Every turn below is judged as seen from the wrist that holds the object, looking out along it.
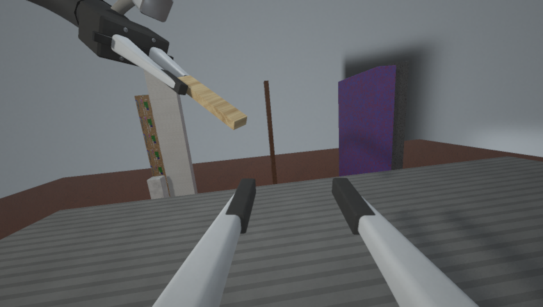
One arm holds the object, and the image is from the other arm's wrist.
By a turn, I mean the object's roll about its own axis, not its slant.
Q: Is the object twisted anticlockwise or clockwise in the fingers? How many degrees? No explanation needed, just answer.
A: 22° clockwise
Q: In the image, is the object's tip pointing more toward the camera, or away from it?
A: toward
